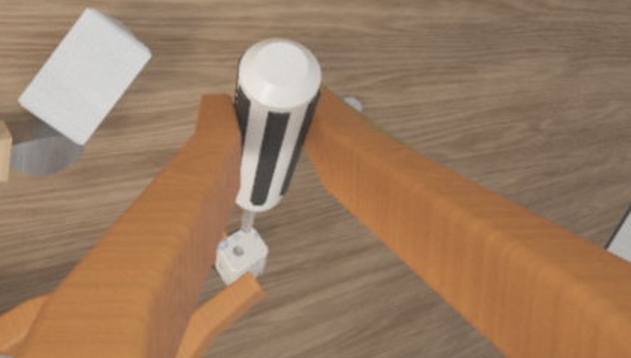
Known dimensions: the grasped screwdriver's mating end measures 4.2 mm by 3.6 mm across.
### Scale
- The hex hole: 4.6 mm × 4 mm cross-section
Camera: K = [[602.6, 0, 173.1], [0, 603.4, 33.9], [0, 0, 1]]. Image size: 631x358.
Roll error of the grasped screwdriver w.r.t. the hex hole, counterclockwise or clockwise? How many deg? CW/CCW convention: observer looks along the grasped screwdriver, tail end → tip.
Unclear from this view: somewhere between 37° clockwise and 4° clockwise. A closer look or another angle would help.
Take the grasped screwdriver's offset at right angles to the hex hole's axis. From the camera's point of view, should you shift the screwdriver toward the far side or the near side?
The near side
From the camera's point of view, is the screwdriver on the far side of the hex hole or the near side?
The far side
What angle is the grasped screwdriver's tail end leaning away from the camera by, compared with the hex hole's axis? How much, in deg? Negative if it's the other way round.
-9
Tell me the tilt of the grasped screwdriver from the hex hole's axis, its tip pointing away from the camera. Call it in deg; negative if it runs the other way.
9
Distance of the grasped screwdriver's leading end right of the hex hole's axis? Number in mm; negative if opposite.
1
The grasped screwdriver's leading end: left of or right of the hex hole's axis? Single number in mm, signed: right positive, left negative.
1
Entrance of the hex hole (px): (238,251)
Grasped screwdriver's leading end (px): (246,228)
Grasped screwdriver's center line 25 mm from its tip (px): (251,205)
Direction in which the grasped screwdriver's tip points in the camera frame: [0.03, 0.56, 0.83]
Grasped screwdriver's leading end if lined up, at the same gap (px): (242,231)
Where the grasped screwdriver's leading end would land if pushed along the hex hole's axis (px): (242,248)
